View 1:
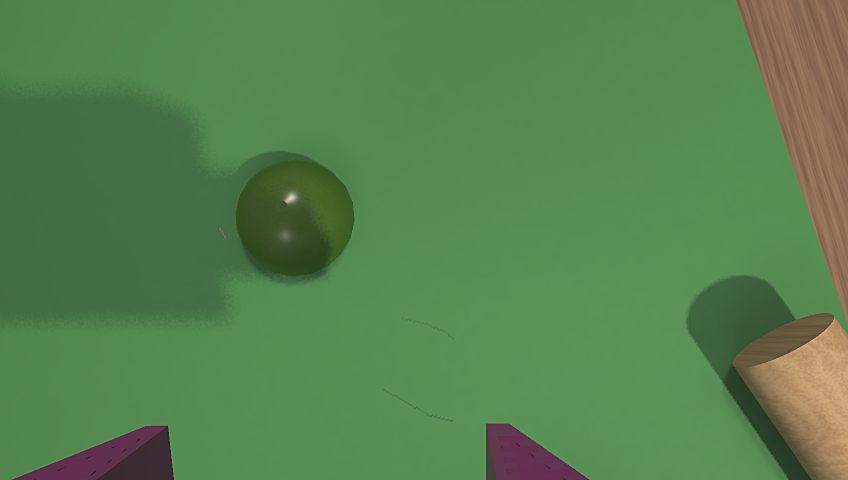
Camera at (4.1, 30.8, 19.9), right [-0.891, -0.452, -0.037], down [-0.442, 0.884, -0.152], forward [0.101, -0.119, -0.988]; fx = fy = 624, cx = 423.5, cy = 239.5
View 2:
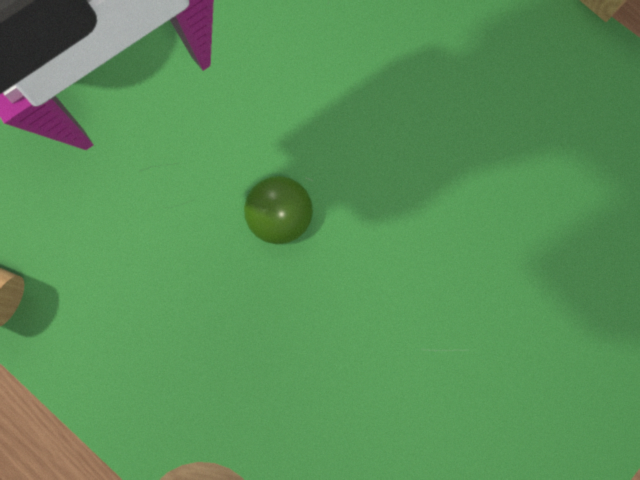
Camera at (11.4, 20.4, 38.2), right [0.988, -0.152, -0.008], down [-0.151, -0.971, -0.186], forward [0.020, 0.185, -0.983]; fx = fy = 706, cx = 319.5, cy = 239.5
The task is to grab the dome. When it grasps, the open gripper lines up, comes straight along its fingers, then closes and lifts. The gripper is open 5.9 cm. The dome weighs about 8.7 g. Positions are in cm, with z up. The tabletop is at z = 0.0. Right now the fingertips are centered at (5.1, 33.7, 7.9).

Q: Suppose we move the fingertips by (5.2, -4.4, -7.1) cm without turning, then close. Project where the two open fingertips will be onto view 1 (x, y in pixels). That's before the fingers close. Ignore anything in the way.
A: (197, 204) and (383, 201)

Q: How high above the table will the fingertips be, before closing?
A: 0.8 cm

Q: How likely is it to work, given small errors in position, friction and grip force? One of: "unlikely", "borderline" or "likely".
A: borderline

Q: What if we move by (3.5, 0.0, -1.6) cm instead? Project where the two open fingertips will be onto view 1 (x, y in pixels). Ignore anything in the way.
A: (67, 363) and (335, 360)

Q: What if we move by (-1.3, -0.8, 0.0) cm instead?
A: (251, 448) and (569, 446)

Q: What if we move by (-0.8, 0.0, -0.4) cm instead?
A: (214, 469) and (522, 467)

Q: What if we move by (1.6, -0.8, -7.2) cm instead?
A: (243, 360) and (436, 358)

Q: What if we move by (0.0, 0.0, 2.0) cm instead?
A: (115, 476) and (494, 475)

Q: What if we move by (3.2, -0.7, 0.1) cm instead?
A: (47, 343) and (351, 340)
